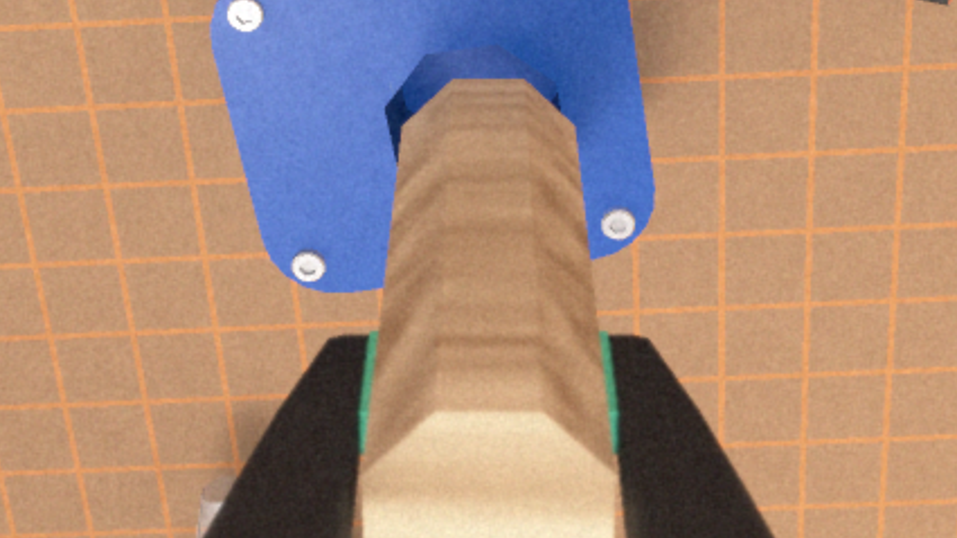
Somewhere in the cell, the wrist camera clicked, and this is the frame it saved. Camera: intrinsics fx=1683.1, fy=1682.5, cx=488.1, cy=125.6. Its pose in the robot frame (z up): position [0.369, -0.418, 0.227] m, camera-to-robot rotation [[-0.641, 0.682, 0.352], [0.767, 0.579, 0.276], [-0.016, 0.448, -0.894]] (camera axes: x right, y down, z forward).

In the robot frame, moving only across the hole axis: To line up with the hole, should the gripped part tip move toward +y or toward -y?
-y

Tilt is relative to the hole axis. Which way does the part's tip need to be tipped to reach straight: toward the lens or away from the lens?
Toward the lens, by 3°.

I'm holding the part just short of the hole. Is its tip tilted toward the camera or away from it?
Away from the camera.

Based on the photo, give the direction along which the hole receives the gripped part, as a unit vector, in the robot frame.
[0.00, 0.00, -1.00]

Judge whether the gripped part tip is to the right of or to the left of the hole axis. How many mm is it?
1.8 mm right

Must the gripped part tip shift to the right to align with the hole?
no

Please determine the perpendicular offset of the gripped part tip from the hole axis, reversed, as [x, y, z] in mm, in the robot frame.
[0.6, -1.8, 0.0]

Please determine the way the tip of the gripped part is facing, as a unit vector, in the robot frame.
[0.05, 0.02, -1.00]

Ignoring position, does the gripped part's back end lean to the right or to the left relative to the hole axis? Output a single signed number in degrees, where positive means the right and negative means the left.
1

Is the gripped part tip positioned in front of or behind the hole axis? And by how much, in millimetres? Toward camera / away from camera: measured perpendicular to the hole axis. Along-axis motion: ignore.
0.6 mm behind

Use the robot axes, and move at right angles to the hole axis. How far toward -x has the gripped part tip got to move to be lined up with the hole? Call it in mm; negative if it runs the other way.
-0.6

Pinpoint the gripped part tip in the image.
[488, 158]

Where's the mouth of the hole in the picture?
[476, 127]

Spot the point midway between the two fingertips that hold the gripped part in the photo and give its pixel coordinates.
[488, 350]

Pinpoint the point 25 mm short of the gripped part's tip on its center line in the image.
[488, 251]

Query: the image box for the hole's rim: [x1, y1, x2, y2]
[386, 45, 565, 205]

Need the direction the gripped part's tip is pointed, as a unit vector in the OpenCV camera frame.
[0.00, -0.40, 0.92]

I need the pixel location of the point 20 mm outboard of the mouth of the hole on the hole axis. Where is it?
[472, 202]

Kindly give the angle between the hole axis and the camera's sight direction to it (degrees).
27

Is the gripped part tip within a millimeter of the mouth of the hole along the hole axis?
no

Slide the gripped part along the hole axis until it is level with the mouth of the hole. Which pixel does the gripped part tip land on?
[489, 132]
